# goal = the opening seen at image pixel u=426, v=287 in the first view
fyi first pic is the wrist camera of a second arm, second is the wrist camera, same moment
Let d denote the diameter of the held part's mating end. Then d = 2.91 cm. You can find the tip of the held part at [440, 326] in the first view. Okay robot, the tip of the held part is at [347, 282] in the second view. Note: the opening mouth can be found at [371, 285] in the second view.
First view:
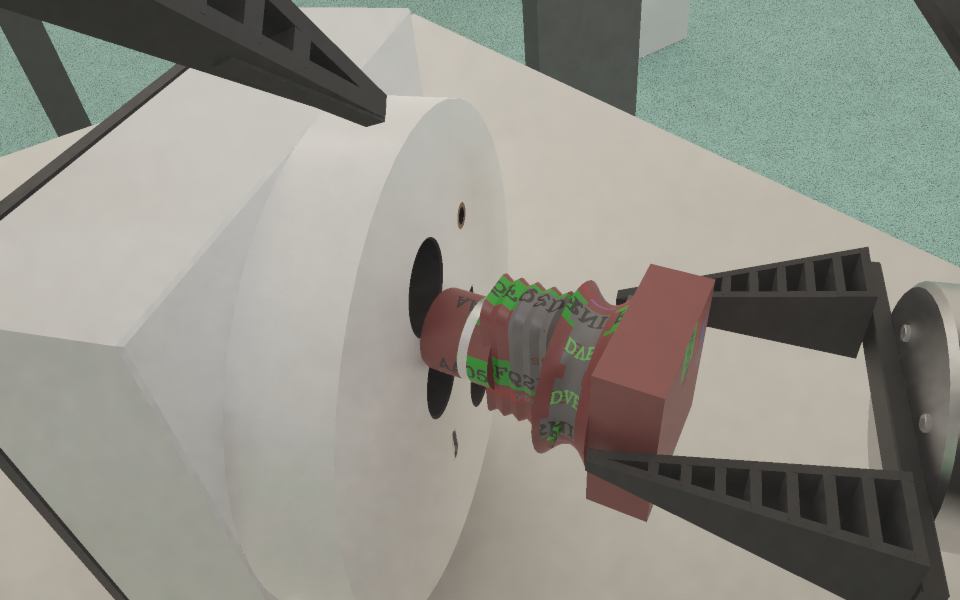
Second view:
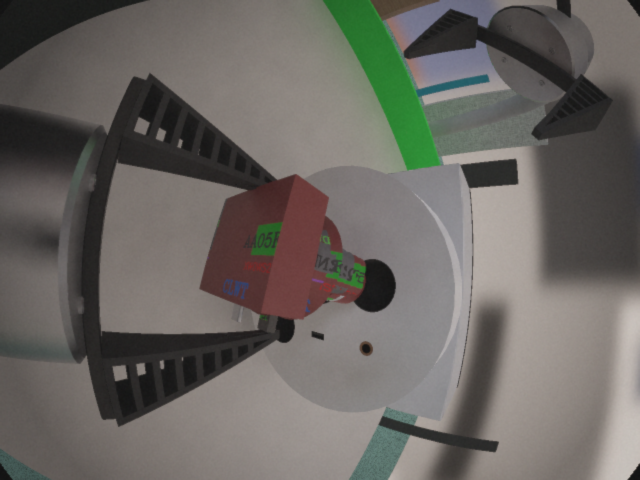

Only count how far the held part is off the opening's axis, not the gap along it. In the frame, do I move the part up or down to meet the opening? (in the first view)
up
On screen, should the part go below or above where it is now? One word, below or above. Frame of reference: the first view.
above
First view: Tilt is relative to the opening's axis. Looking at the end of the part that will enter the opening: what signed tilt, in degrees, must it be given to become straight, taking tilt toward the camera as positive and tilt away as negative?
8°
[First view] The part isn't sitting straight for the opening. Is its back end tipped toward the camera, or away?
Toward
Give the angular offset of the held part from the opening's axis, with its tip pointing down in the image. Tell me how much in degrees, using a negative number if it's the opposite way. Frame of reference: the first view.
-9
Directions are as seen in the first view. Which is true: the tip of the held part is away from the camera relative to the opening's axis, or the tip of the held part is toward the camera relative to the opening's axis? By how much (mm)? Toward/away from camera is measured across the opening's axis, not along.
10.6 mm away
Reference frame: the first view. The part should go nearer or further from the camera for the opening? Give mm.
Nearer, 10.6 mm.
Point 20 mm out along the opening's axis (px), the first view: [484, 294]
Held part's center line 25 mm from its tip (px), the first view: [505, 347]
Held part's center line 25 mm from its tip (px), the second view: [323, 273]
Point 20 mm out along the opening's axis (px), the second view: [354, 287]
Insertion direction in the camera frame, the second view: [0.65, 0.12, 0.75]
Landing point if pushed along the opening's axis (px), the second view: [349, 282]
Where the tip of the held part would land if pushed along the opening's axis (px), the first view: [432, 325]
